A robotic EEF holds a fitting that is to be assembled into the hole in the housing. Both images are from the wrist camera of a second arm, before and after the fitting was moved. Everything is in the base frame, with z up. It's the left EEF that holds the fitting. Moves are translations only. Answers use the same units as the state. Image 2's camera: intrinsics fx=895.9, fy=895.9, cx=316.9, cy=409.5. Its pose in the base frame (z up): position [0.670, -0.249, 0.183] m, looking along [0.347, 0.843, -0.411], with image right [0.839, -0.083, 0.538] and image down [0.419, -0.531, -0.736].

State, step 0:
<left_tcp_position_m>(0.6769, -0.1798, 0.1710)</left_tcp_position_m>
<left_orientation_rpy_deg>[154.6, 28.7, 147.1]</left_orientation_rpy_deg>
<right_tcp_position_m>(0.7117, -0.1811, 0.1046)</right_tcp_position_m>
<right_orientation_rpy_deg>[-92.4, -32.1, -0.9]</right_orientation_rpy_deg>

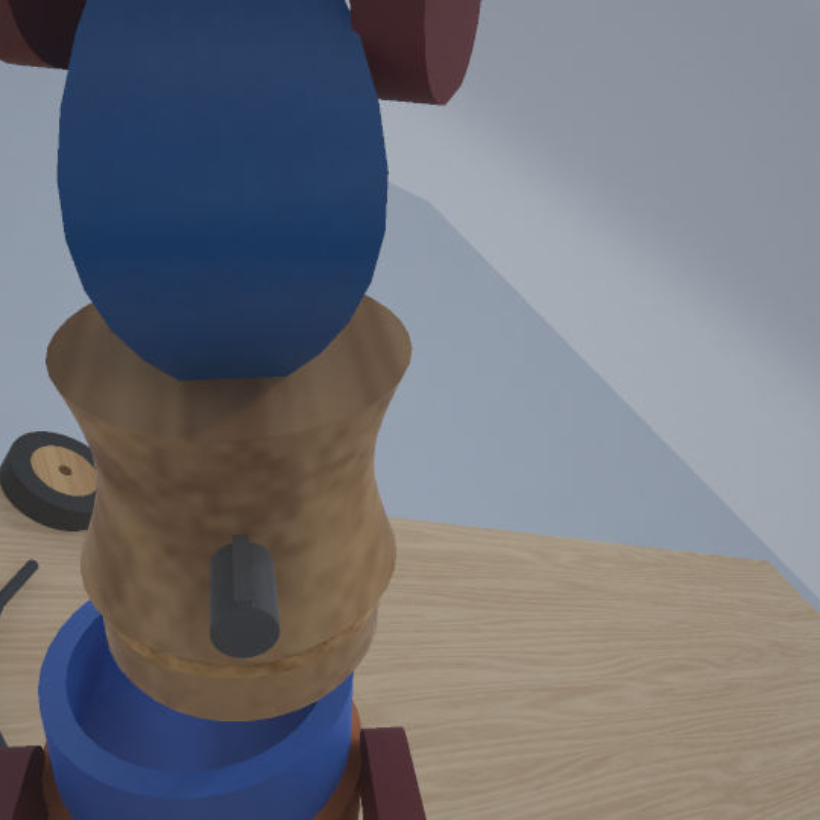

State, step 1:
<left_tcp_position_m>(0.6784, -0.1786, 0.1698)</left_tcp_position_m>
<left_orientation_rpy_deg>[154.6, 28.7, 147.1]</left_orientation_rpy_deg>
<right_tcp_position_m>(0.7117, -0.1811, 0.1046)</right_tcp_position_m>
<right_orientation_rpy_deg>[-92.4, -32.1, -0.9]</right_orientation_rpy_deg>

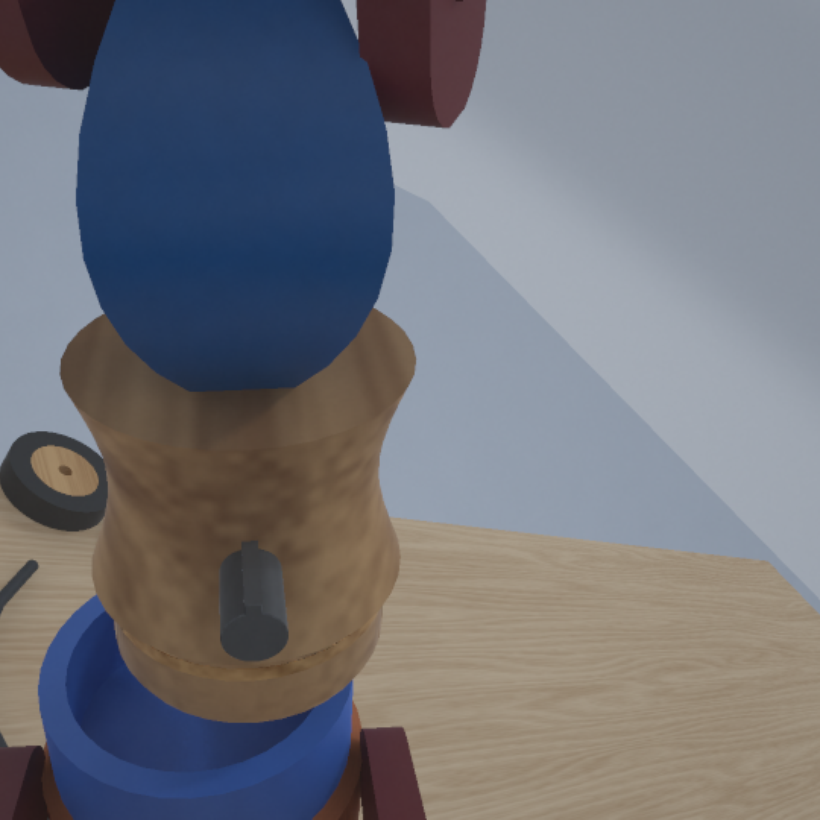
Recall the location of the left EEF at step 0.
(0.6769, -0.1798, 0.1710)
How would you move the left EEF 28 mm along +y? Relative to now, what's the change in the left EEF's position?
(0.0000, 0.0280, 0.0000)
